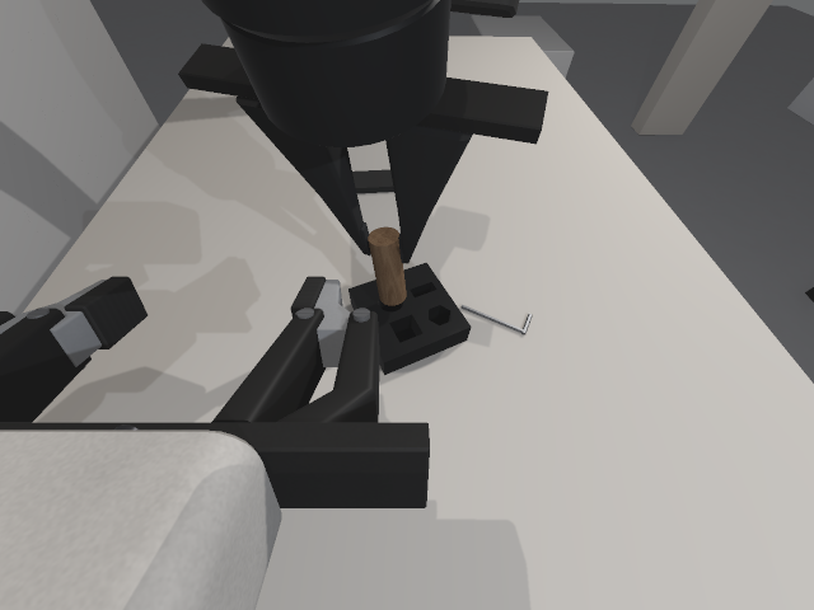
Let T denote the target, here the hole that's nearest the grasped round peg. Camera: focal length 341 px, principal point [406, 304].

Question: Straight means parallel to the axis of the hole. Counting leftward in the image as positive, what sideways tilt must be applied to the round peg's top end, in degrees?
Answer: -5.5°
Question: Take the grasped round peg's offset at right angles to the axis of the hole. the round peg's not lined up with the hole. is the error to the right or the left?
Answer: to the right
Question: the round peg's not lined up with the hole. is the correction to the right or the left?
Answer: to the left
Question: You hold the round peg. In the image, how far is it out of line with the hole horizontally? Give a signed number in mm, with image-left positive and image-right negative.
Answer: -1.5 mm
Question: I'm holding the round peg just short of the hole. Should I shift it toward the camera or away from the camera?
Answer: I should shift it away from the camera.
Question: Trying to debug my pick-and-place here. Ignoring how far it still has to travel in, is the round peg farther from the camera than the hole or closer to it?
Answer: Closer
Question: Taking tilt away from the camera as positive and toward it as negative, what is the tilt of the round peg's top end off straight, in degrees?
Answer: +6.5°
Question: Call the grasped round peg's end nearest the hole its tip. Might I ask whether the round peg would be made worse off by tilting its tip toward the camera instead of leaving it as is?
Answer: Yes
